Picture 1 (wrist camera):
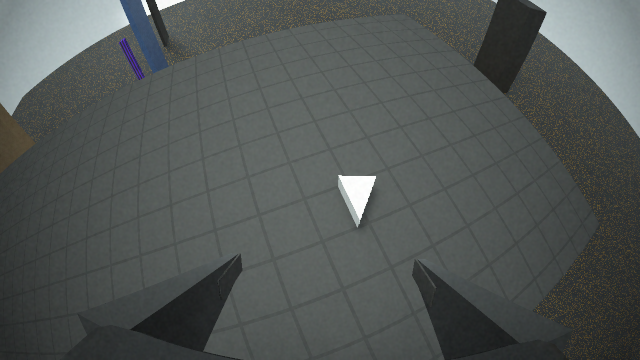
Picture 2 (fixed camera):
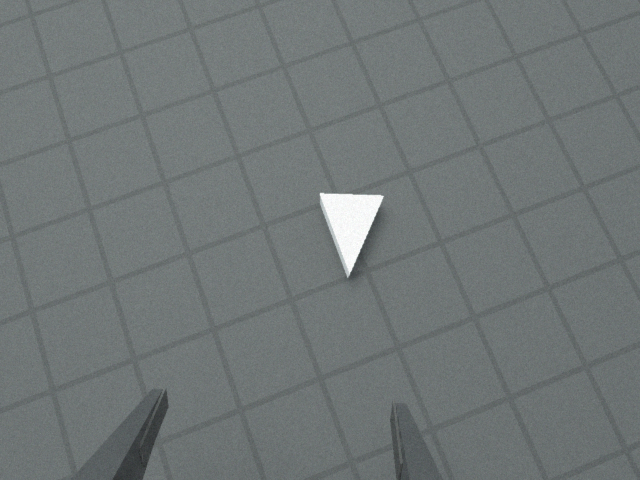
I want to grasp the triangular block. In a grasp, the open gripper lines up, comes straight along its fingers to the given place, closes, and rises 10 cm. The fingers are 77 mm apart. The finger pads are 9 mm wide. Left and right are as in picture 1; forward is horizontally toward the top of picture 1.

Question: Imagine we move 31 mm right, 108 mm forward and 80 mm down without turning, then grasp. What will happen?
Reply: The fingers miss it, and close on air.
